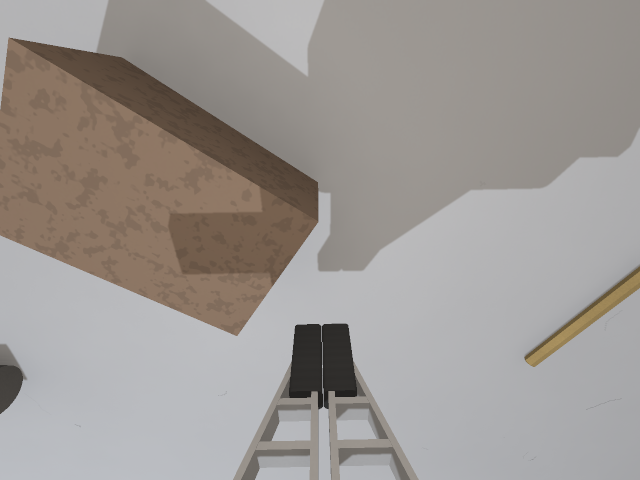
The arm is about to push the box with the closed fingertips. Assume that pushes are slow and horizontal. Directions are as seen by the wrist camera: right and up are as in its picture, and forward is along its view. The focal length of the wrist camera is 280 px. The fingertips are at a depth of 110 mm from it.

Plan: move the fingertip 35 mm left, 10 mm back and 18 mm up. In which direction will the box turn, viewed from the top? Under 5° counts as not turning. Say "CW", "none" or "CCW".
CW

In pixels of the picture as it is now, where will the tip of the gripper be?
(223, 291)

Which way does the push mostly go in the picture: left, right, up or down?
left

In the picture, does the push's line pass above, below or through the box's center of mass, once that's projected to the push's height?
Below it

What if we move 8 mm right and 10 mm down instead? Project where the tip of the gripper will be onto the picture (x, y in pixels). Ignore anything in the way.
(341, 356)

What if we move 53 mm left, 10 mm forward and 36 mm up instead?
(196, 241)
